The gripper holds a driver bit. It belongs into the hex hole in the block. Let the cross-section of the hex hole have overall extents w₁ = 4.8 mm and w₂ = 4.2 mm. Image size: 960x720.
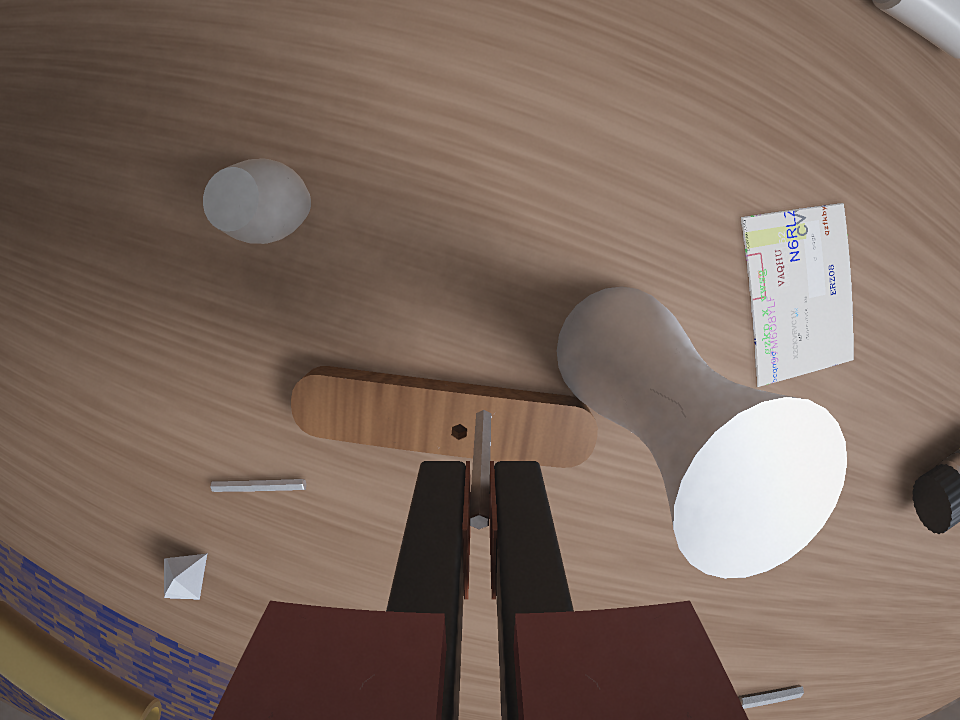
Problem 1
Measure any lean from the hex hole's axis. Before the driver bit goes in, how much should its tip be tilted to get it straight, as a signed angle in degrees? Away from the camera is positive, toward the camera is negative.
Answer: +10°
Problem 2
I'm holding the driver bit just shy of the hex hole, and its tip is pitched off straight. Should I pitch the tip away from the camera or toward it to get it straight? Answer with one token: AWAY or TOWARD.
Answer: AWAY
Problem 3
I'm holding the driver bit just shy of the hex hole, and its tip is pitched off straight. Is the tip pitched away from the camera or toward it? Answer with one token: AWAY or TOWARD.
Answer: TOWARD
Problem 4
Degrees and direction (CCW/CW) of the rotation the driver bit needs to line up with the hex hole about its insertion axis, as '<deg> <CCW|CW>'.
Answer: 7 CW
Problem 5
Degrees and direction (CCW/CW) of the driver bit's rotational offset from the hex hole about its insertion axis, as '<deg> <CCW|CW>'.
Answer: 7 CCW
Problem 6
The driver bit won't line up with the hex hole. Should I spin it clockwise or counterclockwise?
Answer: Spin it 7° clockwise.
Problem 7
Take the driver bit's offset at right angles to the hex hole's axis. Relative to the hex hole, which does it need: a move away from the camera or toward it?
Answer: away
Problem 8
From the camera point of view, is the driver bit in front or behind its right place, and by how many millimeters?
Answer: In front, 13 mm
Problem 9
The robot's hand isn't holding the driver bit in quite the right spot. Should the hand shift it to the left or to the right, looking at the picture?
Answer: It should shift it to the left.
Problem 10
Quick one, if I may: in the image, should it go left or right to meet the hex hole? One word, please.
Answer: left
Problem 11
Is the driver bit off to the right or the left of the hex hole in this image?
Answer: The right
